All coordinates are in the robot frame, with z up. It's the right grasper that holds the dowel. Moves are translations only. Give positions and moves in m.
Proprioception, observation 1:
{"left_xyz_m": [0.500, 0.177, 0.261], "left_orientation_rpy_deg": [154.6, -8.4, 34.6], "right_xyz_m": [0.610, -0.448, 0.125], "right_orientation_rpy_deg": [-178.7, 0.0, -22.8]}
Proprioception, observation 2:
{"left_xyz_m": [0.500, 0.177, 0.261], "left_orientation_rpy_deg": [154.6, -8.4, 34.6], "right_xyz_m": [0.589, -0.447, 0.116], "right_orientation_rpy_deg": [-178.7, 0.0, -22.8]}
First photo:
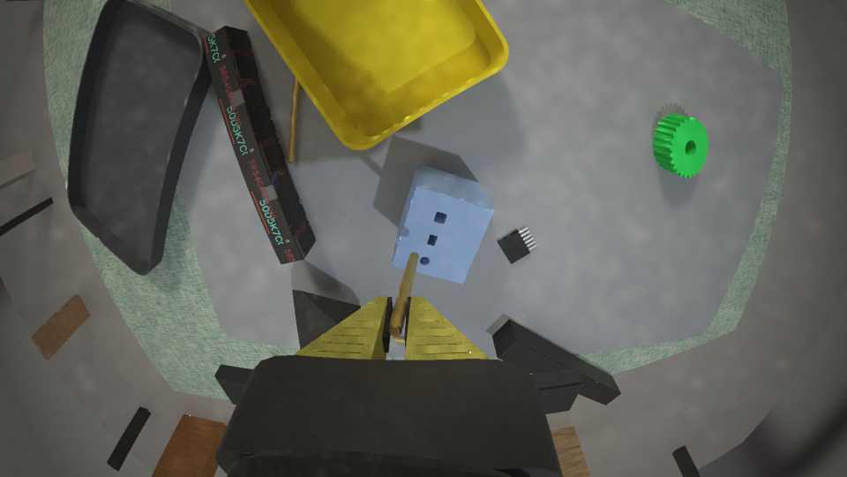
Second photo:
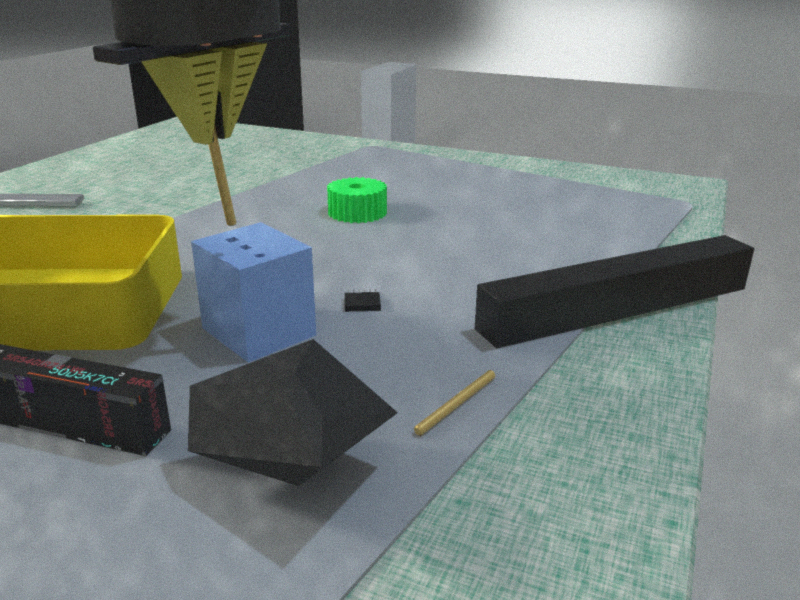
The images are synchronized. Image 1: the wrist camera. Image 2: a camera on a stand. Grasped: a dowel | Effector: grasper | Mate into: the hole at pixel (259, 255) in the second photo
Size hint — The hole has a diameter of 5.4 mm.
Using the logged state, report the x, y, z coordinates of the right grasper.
[0.589, -0.447, 0.116]

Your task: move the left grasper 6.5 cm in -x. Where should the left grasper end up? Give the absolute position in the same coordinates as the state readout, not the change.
[0.435, 0.177, 0.261]
